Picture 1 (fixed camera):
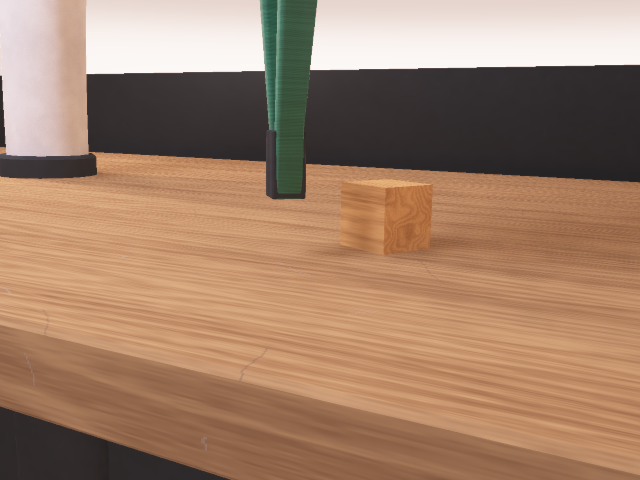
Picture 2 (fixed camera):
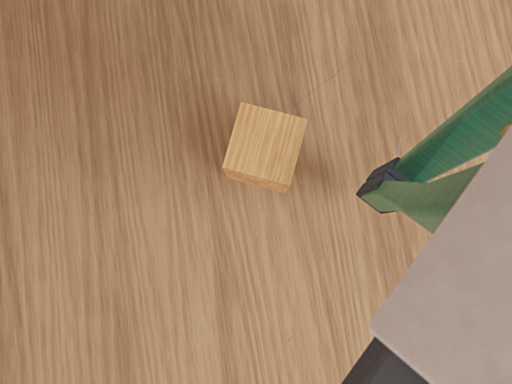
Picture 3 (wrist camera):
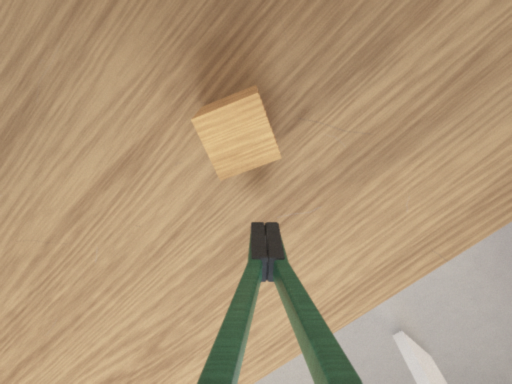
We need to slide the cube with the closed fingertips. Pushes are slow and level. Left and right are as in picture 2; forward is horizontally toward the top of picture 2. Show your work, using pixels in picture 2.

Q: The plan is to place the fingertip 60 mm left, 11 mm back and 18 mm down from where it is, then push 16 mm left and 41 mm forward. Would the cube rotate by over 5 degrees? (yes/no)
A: Center of mass: (264, 150)
Path: (243, 218) to (211, 135)
Looking along the push, its line passes 21 mm left of the center of mass.
Pushing on the left turns it clockwise.
Answer: yes
